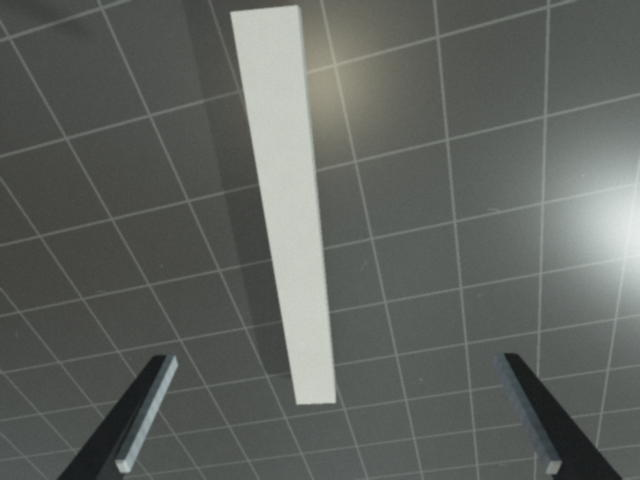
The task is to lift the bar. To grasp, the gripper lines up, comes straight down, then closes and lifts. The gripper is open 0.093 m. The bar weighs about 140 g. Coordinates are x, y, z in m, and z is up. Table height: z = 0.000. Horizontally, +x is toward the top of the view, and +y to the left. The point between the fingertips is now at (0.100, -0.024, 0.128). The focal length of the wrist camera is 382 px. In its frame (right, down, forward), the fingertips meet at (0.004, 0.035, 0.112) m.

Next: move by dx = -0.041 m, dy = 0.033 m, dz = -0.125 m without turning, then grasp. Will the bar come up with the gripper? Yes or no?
Yes
